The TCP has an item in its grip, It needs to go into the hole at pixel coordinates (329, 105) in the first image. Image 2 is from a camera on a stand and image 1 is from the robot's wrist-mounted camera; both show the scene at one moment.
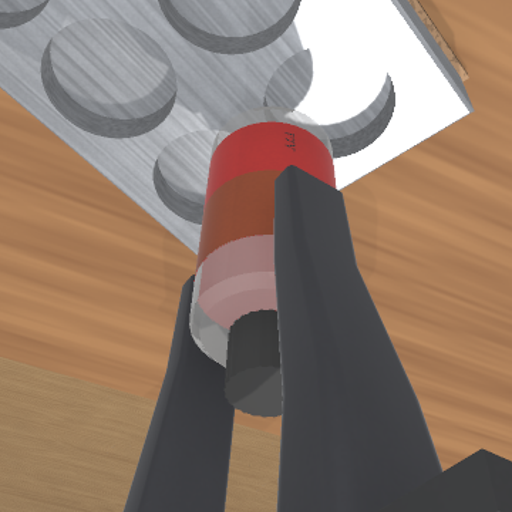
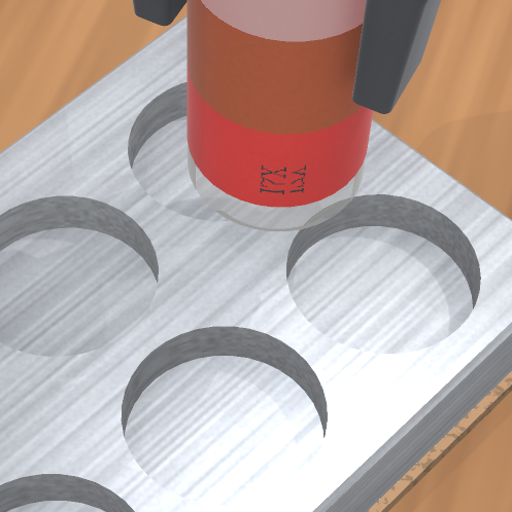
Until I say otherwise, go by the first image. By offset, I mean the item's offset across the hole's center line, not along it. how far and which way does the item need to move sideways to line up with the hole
14.3 mm right

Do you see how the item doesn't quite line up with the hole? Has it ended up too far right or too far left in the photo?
It's ended up too far left.

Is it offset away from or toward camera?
Away
